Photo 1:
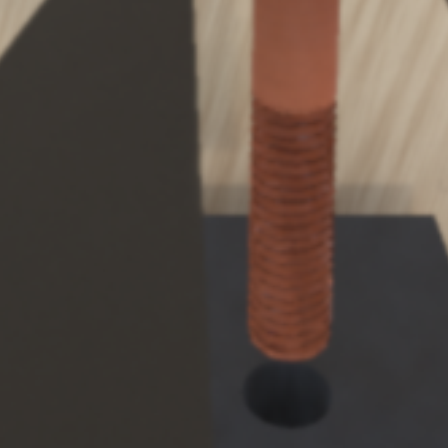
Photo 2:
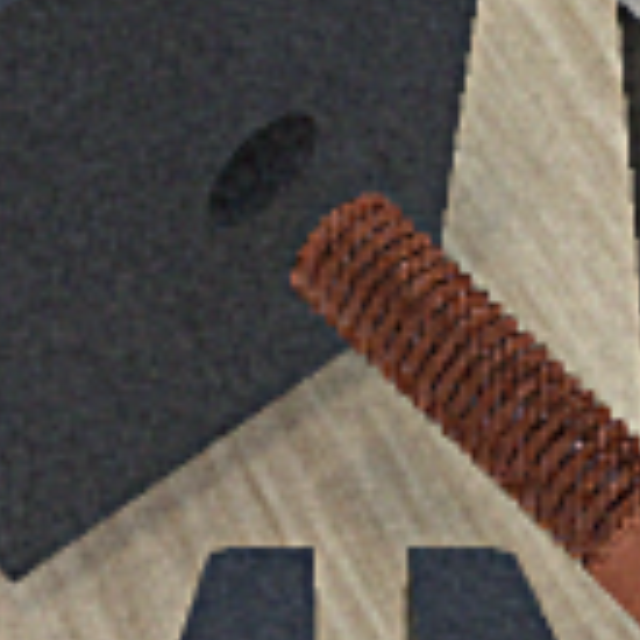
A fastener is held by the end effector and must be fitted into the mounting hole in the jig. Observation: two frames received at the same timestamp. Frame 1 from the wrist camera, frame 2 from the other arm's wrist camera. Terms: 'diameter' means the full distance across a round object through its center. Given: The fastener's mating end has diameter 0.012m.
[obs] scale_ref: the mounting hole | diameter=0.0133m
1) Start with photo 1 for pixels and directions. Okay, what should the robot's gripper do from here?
It's lined up and straight, so push it straight in.
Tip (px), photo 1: (289, 333)
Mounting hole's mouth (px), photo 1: (287, 392)
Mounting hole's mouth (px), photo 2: (263, 169)
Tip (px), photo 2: (337, 241)
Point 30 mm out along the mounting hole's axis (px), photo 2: (485, 385)
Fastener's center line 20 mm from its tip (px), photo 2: (490, 386)
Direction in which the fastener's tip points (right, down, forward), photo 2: [-0.65, -0.65, 0.41]
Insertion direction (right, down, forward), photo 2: [-0.64, -0.65, 0.41]
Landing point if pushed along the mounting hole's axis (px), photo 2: (263, 169)
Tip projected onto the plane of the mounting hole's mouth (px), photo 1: (287, 392)
